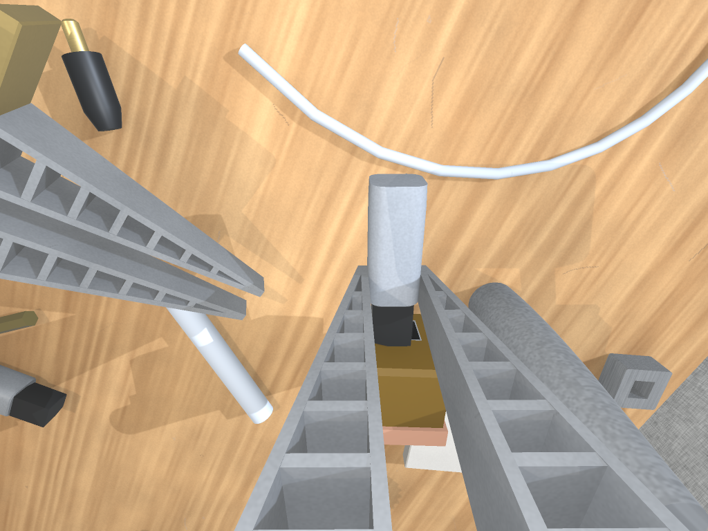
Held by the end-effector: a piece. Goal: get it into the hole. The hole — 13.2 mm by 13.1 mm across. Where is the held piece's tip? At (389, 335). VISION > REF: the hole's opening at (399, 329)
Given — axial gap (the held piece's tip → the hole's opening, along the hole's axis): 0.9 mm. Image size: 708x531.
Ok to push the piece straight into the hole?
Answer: Not yet. Tilt the piece's back end 2° right and 6° to the far side, pivoting on its leading end. Shift the piece 3 mm right and 6 mm to the far side. Then guide it straight in.
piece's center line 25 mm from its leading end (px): (392, 271)
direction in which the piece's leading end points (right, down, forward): [0.00, 0.90, 0.44]
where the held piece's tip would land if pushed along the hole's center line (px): (389, 337)
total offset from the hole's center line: 7 mm
